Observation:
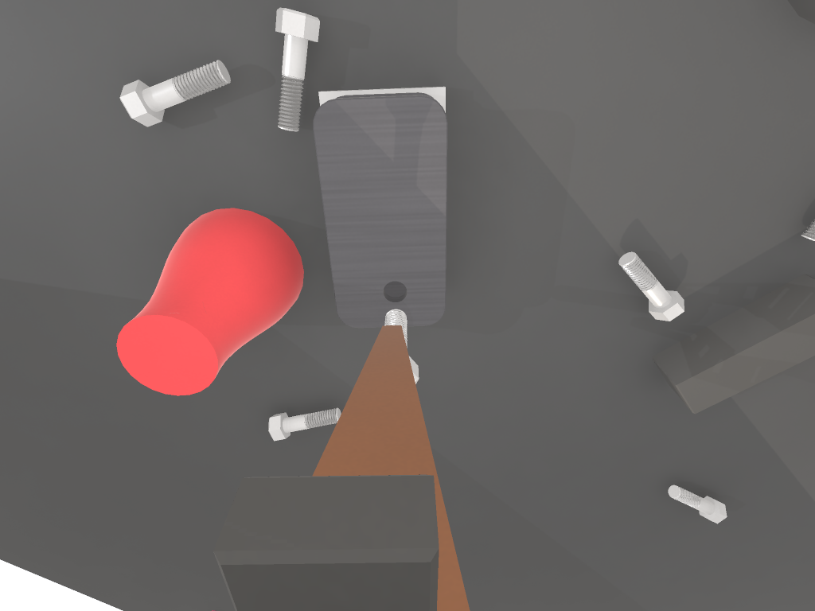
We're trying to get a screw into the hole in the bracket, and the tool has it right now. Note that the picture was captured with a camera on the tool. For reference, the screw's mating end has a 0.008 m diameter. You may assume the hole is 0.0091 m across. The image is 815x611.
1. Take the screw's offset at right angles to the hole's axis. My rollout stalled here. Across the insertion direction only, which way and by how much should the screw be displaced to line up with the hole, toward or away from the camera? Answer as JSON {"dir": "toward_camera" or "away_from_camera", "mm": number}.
{"dir": "toward_camera", "mm": 4.1}
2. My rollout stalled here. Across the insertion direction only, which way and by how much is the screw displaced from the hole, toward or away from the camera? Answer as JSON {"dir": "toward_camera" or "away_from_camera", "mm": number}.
{"dir": "away_from_camera", "mm": 4.1}
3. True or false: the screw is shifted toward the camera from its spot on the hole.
False
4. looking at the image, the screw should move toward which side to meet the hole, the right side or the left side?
the left side
